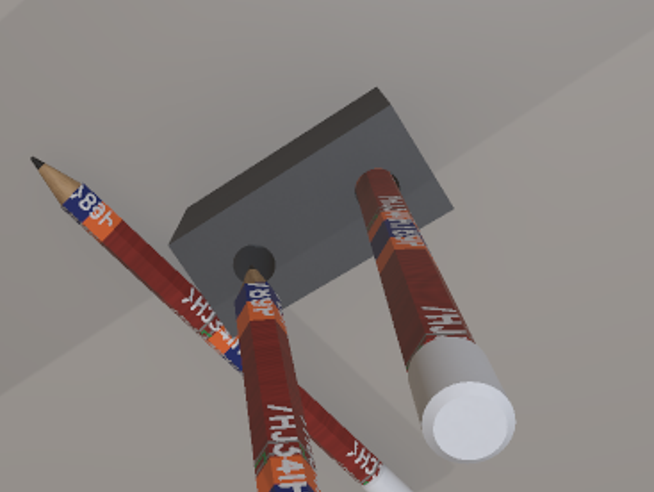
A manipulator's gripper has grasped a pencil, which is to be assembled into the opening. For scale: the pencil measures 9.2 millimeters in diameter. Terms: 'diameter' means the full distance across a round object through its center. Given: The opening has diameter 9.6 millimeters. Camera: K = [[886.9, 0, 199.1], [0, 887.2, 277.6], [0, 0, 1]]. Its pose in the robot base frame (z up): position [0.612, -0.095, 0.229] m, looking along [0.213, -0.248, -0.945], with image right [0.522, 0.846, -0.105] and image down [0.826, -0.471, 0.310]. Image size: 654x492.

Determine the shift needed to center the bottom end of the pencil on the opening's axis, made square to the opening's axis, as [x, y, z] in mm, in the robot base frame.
[2.0, -0.9, 0.0]
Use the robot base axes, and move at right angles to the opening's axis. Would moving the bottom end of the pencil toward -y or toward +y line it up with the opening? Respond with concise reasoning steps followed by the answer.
Move to the right ≈ 0.6 mm, along [0.63, 0.77, 0.00]
Move away from the viewer ≈ 2.2 mm, along [0.77, -0.63, 0.00]
y: 0.6 × 0.77 + 2.2 × -0.63 = -0.9 mm
Answer: -y
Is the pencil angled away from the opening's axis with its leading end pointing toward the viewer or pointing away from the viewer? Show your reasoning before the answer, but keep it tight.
Leading end at [251, 266]
50 mm back along its center line: [275, 409]
If it were straight, that would be at [236, 358]
The difference has a component of 47.8 px away from the viewer
At about 5.54 px/mm, that's 47.8 / 5.54 = 8.6 mm
Its back end leans asin(8.6 / 50) = 10° that way, so its leading end points toward the viewer
Answer: Toward
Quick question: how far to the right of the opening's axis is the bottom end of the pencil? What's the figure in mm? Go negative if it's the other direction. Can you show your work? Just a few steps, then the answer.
Leading end at [251, 266], opening at [254, 265]
Gap along the axis ≈ 8.4 mm
Pushed straight in, it lands at [253, 255]
Its miss has a component of 2.6 px to the left
Scale that way ≈ 4.45 px/mm
Offset = 2.6 / 4.45 = 0.6 mm
Answer: -0.6
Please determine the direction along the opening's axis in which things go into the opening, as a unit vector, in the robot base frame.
[0.00, 0.00, -1.00]
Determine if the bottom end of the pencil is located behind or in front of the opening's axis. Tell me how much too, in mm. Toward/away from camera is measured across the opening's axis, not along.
2.2 mm in front
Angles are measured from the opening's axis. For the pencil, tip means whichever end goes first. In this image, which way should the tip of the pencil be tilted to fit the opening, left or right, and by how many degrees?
Right, 9 degrees
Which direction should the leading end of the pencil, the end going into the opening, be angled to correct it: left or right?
right
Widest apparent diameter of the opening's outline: 43 px
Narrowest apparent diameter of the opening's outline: 40 px
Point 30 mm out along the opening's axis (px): [247, 310]
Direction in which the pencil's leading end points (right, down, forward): [-0.03, -0.49, 0.87]
